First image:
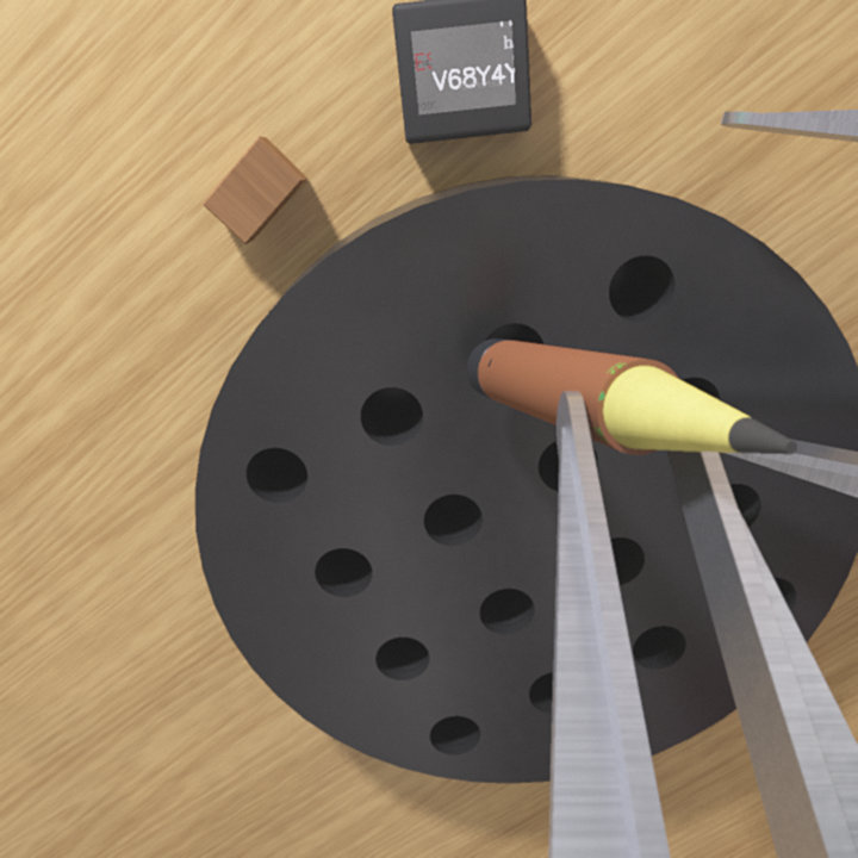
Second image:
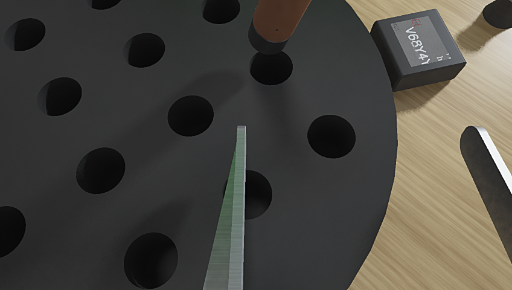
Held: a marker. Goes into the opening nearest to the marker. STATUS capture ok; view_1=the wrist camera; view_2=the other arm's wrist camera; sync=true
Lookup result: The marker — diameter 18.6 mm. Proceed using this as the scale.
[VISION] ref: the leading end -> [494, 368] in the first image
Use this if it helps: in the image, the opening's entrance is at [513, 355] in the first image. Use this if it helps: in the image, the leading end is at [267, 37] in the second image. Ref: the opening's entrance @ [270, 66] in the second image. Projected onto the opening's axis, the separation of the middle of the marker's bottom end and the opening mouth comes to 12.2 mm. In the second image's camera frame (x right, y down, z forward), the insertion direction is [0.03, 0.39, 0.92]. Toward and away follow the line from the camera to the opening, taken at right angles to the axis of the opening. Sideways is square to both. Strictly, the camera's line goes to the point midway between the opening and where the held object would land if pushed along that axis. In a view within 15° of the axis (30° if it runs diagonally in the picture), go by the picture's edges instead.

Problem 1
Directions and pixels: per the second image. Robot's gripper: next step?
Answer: Tilt the marker's rear end 13° left and 9° to the far side, pivoting on its leading end. Shift the marker 2 mm right and 8 mm to the near side. Then guide it straight in.
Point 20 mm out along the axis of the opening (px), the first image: [523, 373]
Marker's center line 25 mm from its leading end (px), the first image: [522, 375]
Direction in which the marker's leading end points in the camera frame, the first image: [-0.23, -0.17, 0.96]
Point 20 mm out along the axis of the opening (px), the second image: [271, 39]
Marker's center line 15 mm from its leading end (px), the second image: [275, 19]
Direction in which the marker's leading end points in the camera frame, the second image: [-0.20, 0.23, 0.95]
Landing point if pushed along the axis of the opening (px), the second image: [267, 53]
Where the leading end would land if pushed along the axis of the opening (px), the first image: [489, 357]
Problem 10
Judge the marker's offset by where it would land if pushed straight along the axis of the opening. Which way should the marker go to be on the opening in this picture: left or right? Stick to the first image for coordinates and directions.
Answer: right
